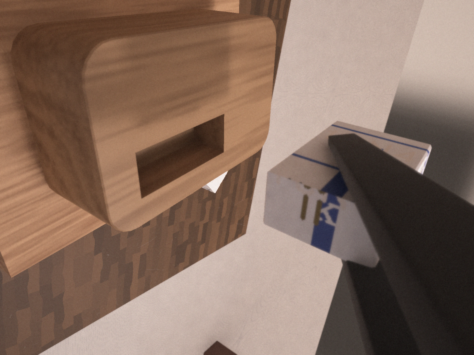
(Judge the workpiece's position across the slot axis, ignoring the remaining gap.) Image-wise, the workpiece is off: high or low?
High
